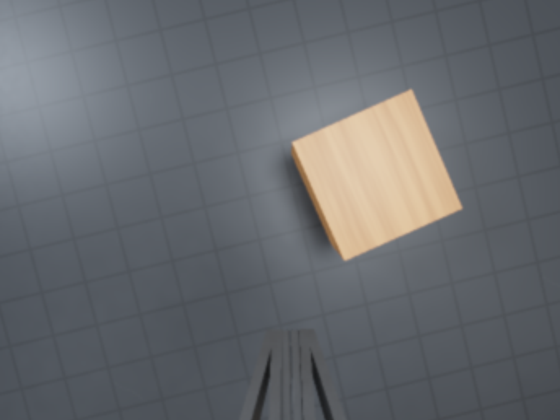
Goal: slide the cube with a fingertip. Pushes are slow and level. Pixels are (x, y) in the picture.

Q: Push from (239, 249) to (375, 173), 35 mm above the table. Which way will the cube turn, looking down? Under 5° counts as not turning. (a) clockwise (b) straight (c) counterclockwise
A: b
